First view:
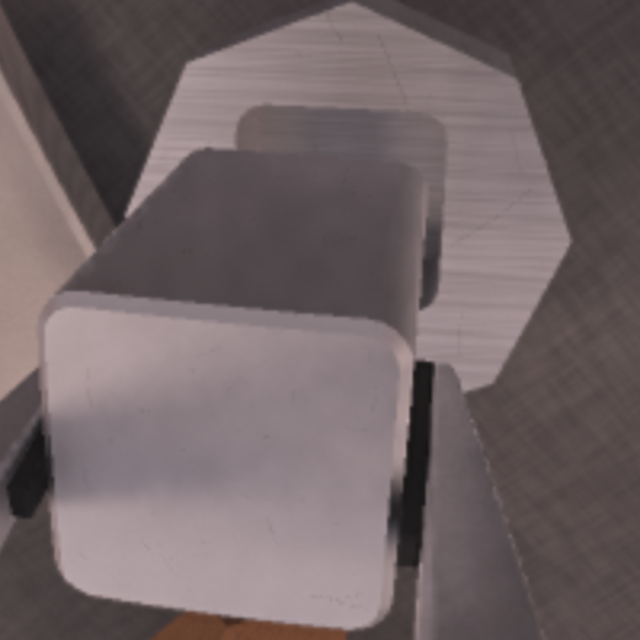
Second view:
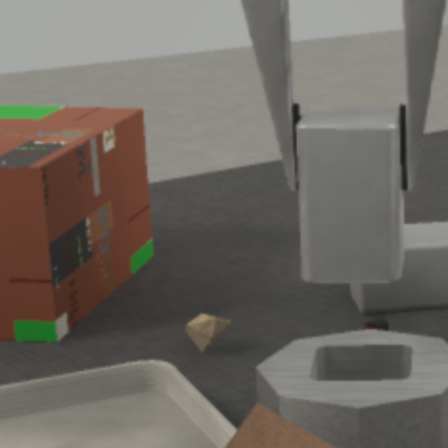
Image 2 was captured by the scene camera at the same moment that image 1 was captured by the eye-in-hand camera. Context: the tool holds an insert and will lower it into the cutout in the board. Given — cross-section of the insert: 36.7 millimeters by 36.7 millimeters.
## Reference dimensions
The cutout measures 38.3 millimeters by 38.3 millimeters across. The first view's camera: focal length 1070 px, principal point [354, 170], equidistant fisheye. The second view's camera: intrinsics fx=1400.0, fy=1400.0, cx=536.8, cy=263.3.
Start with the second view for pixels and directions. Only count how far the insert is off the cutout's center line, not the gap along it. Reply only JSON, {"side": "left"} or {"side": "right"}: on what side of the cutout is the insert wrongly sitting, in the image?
{"side": "left"}
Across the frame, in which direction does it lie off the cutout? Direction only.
left
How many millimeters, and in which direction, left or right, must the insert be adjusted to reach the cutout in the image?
2.0 mm, right
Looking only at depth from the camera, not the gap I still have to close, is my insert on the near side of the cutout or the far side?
It's on the far side.
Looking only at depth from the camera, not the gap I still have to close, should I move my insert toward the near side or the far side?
Toward the near side.
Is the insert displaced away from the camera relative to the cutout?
Yes
